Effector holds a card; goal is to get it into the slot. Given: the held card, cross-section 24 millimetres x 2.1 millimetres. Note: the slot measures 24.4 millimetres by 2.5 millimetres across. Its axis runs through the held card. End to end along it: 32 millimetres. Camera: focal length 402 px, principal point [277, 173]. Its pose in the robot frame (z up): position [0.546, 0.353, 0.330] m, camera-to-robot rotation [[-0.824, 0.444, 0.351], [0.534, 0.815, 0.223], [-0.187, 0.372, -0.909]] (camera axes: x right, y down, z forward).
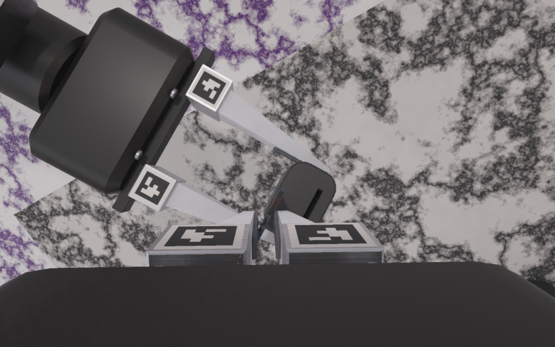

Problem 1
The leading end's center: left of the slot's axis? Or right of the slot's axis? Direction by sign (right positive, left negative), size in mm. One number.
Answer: -19
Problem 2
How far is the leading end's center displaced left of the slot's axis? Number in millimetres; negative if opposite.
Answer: 19
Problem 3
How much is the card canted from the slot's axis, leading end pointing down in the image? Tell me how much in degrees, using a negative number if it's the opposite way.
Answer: 1
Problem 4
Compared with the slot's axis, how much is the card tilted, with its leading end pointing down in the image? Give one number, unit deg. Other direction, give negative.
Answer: 1
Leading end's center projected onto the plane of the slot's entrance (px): [267, 215]
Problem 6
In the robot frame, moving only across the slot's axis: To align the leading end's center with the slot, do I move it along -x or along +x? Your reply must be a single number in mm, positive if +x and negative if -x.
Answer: -16
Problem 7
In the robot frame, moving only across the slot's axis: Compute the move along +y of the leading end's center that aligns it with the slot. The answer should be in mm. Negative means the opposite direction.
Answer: 9
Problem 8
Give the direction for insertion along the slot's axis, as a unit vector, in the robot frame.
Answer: [0.41, 0.24, -0.88]
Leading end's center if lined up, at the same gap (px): [309, 213]
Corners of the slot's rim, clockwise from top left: [318, 188], [323, 191], [298, 237], [293, 234]
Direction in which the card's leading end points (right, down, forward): [-0.01, 0.07, 1.00]
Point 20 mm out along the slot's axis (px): [314, 215]
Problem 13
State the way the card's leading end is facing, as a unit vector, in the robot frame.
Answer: [0.39, 0.27, -0.88]
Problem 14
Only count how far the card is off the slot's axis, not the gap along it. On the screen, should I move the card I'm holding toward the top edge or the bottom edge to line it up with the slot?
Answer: top
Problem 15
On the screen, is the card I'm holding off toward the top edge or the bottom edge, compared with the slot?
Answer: bottom
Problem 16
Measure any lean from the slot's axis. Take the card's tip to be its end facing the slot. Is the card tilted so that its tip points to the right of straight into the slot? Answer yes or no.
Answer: yes
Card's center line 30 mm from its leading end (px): [266, 219]
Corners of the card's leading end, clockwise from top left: [278, 191], [282, 193], [257, 241], [252, 239]
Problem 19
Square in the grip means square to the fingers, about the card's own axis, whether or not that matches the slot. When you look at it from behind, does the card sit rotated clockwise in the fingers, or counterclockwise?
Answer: clockwise
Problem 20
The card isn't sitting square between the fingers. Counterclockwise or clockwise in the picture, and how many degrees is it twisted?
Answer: Clockwise, 29°
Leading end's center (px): [267, 216]
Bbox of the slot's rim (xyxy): [293, 188, 323, 237]
